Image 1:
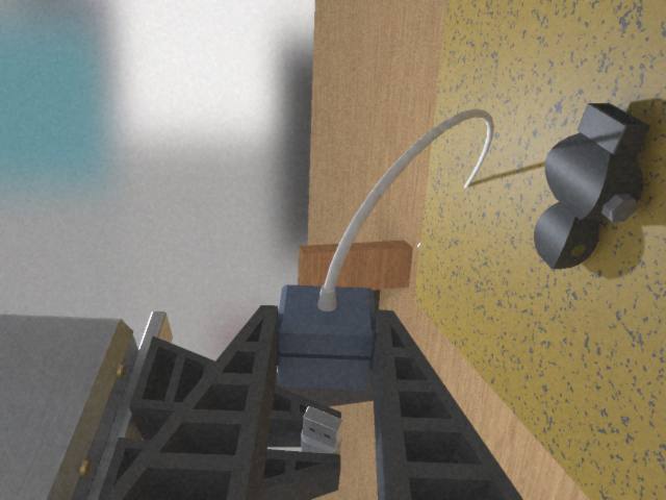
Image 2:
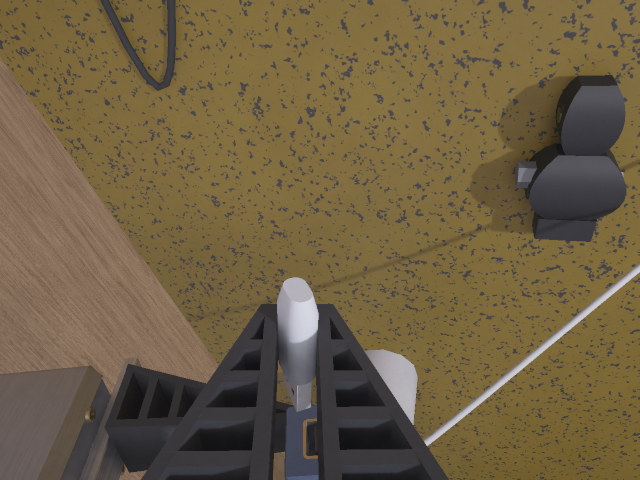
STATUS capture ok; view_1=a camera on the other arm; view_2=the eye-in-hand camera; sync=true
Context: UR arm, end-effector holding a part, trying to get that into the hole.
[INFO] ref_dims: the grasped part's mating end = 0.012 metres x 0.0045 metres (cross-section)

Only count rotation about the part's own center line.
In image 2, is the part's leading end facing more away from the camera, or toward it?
Away
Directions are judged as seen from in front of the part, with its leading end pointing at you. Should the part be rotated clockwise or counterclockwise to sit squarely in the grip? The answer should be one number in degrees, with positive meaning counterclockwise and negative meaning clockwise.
21.4
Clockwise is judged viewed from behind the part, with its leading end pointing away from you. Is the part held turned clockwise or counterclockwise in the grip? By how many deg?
Counterclockwise, 21.4°
